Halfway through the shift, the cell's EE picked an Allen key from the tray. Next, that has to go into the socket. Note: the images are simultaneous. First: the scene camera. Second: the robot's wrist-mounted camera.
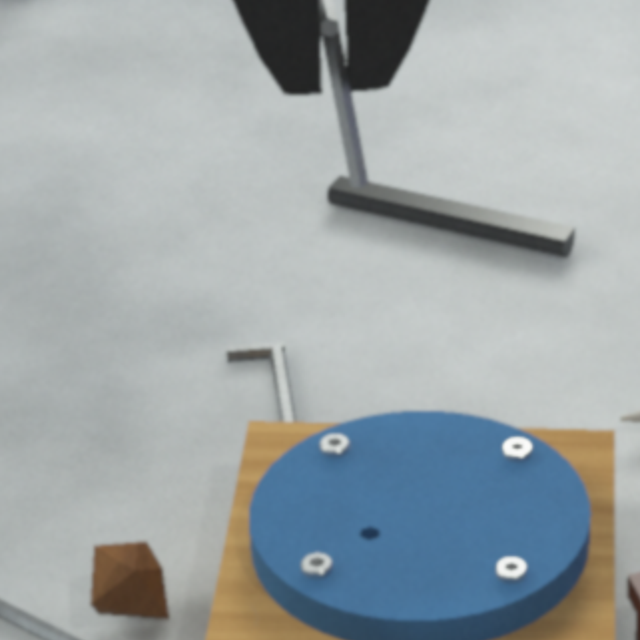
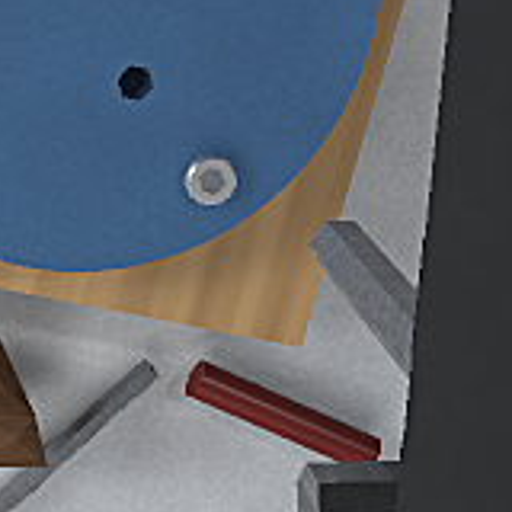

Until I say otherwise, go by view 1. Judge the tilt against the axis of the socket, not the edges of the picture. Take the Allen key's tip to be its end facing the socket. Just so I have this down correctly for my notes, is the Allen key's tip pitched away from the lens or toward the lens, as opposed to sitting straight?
Away
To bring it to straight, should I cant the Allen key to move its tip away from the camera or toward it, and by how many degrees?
Tip toward the camera, 2°
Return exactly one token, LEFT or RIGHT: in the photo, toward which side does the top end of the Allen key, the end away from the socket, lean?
LEFT
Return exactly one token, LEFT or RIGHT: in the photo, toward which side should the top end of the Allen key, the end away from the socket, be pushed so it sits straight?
RIGHT
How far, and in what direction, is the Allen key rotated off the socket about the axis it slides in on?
11 degrees counterclockwise
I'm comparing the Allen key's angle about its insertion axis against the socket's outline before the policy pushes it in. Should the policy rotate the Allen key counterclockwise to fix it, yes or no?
No.
